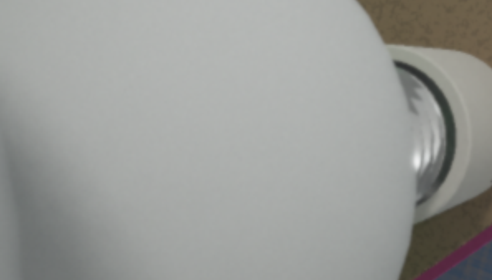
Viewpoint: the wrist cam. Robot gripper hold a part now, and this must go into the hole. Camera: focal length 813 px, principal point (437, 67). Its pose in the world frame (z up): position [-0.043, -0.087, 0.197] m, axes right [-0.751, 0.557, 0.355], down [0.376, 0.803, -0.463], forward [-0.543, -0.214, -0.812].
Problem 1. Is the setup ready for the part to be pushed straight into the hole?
Yes. It's lined up and straight, so push it straight in.
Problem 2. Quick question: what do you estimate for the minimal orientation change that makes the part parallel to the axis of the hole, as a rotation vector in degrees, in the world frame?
[0, 0, 0]
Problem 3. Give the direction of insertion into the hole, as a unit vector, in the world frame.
[-0.77, 0.00, -0.64]
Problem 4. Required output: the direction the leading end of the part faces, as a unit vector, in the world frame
[-0.76, 0.01, -0.65]
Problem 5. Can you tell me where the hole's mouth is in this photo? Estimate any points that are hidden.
(383, 136)
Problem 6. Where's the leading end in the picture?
(378, 137)
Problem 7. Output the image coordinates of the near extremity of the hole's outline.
(455, 123)
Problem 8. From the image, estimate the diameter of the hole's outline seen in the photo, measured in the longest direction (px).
155 px
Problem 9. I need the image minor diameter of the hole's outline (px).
140 px
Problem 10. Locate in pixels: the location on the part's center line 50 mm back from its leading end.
(192, 166)
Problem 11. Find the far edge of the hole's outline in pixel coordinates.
(316, 147)
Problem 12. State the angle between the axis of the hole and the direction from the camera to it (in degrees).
24 degrees
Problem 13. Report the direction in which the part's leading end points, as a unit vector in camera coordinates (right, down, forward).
[0.35, 0.02, 0.94]
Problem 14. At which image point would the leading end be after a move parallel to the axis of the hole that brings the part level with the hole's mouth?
(383, 136)
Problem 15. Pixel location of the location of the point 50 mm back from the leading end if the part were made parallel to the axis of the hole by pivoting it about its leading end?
(192, 169)
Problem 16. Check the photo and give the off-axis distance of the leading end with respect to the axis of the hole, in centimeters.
0.01 cm
